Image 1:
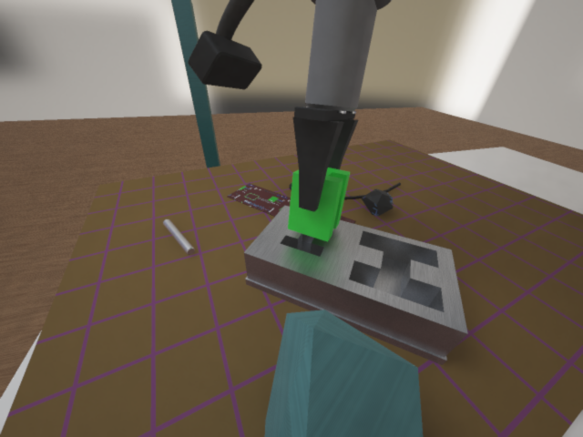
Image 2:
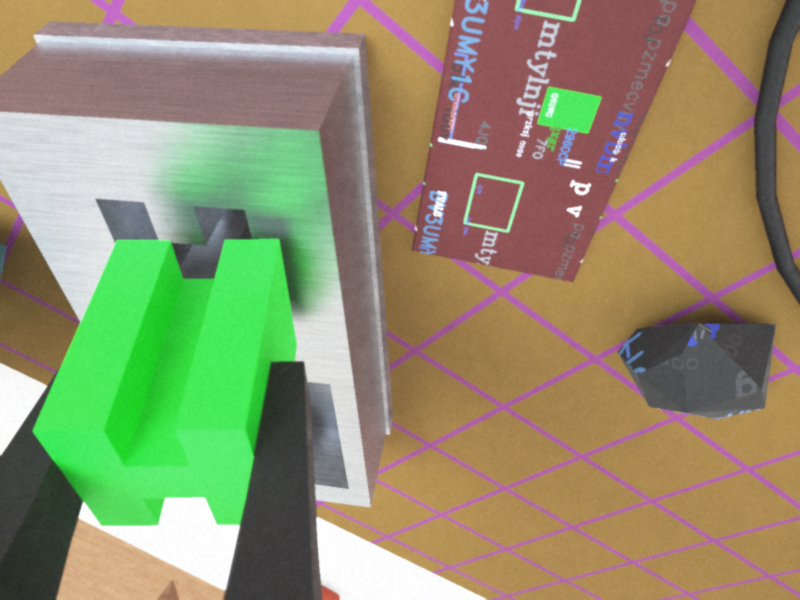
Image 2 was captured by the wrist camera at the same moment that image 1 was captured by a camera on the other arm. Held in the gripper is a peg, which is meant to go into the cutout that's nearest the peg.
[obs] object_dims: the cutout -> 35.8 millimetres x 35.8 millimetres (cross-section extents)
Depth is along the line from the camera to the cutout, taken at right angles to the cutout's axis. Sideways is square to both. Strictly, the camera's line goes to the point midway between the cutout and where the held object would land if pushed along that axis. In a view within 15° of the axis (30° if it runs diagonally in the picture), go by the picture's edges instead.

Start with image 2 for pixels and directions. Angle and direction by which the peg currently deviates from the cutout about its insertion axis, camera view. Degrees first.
2° clockwise
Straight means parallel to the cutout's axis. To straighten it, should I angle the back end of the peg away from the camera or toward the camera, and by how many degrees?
Away from the camera, 5 degrees
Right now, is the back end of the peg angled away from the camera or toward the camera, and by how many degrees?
Toward the camera, 5 degrees
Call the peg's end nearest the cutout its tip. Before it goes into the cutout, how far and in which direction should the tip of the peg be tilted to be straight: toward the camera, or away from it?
5° toward the camera
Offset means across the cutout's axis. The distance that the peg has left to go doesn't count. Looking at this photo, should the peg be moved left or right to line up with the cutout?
It should be moved left.
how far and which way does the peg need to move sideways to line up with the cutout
8.8 mm left
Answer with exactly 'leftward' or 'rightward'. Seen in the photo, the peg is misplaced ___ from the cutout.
rightward
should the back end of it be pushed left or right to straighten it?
left
